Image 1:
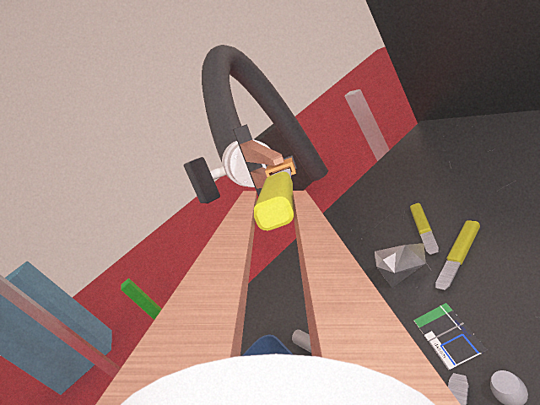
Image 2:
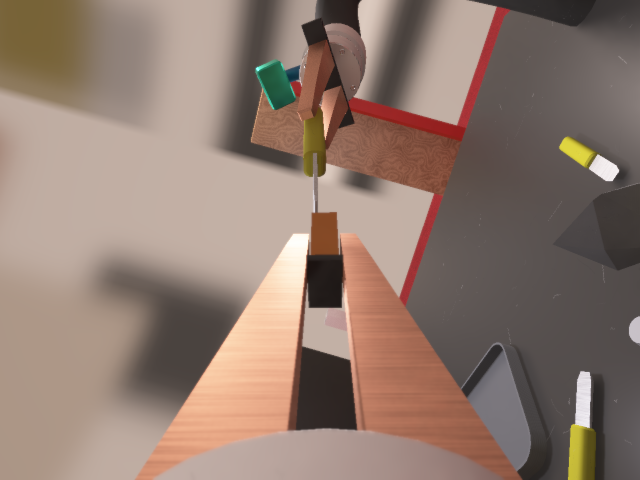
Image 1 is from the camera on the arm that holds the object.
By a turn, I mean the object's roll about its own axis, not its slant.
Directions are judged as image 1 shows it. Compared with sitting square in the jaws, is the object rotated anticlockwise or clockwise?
anticlockwise
